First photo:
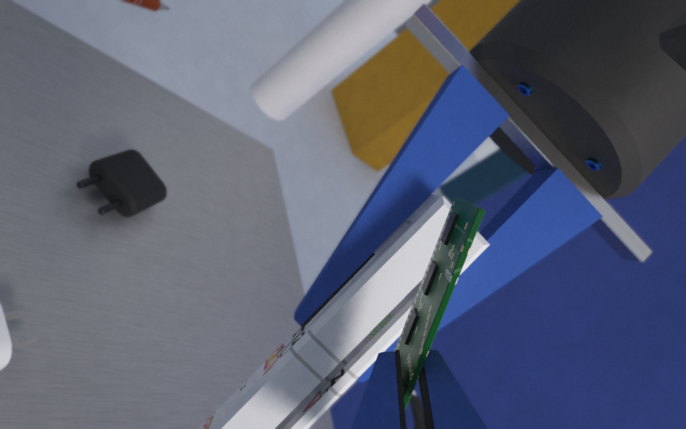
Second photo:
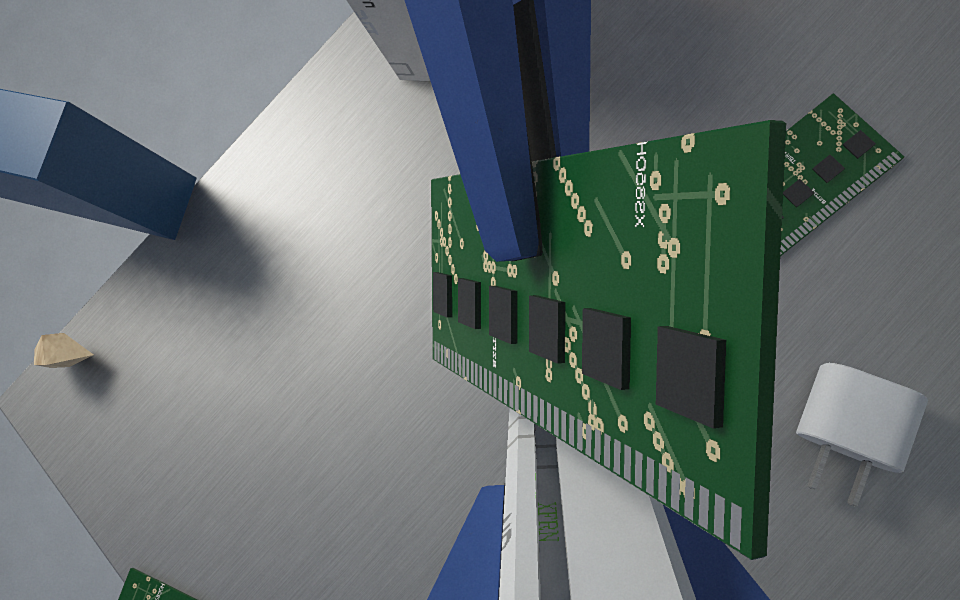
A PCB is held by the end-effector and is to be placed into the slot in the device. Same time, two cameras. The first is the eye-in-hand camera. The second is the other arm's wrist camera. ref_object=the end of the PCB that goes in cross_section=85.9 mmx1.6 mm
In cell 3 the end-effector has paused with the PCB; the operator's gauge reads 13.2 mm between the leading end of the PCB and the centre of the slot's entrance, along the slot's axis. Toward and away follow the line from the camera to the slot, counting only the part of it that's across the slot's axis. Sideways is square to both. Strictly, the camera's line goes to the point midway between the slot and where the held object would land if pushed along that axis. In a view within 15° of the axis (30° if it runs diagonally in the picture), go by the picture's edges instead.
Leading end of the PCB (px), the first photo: [403, 334]
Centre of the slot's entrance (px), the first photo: [357, 353]
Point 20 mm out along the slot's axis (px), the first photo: [365, 376]
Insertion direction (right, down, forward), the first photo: [-0.09, -0.05, 0.99]
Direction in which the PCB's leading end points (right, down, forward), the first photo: [0.07, -0.09, 0.99]
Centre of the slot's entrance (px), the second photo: [546, 451]
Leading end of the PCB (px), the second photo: [530, 418]
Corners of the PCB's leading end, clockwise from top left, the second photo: [435, 362], [443, 361], [748, 547], [733, 550]
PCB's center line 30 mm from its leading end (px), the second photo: [532, 198]
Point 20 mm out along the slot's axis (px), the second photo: [537, 335]
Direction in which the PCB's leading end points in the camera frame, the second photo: [0.00, 0.99, 0.11]
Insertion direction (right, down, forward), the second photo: [0.09, 0.97, 0.24]
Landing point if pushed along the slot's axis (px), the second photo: [537, 503]
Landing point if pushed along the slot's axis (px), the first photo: [395, 321]

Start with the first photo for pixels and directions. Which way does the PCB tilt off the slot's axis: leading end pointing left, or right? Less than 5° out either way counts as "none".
Right

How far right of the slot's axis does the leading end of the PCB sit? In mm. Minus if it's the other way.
15

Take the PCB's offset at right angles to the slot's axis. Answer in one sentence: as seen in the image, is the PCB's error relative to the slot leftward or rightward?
Its error is rightward.

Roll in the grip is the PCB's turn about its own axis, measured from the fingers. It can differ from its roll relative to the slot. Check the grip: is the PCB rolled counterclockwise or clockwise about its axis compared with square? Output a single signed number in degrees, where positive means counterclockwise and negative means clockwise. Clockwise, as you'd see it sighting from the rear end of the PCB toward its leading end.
-24

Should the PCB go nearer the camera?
No

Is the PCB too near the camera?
Yes

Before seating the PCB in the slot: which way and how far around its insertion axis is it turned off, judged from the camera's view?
counterclockwise 25°

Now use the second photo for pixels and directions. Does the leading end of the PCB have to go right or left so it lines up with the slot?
Right

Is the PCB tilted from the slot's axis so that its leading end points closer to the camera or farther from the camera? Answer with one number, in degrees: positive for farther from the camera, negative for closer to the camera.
-8

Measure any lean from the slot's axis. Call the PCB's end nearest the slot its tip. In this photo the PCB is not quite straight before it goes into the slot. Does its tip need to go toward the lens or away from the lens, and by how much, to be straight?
Away from the lens, 8°
